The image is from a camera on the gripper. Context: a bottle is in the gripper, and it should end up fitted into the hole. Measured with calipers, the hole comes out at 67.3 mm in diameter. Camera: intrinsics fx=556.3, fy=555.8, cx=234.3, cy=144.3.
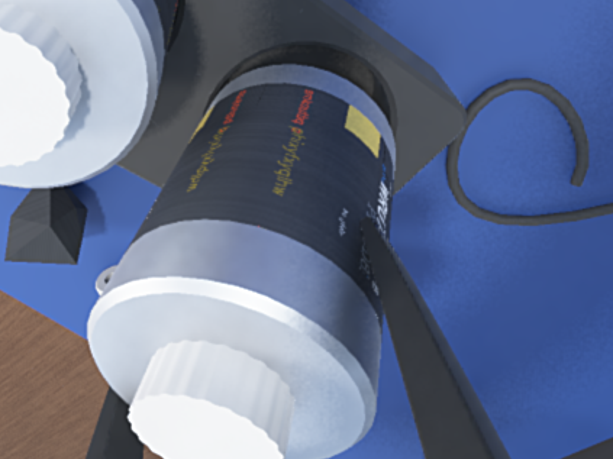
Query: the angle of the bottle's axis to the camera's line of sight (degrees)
37 degrees
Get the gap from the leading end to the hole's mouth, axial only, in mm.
11.7 mm
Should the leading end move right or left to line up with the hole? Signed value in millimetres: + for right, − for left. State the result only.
1.7
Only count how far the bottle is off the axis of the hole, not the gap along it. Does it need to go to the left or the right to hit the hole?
right
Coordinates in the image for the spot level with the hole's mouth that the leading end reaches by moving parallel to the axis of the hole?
(293, 129)
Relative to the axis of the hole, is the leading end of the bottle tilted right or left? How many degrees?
Right, 17 degrees
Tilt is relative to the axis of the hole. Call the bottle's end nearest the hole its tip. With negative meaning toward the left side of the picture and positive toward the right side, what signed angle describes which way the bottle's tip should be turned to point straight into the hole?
-17°
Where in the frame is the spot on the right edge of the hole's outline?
(391, 114)
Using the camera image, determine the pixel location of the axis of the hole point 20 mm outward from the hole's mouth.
(305, 164)
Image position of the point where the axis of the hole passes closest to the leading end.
(302, 150)
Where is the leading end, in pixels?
(296, 147)
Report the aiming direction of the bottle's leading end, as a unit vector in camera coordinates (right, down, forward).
[0.27, -0.58, 0.77]
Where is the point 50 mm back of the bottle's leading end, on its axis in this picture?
(263, 251)
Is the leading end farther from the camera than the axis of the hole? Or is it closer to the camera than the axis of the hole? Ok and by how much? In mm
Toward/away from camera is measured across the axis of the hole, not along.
Closer, 2.0 mm
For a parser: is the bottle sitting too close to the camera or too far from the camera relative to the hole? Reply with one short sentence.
It is too close to the camera.
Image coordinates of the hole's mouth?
(299, 133)
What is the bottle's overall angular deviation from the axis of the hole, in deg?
17 degrees
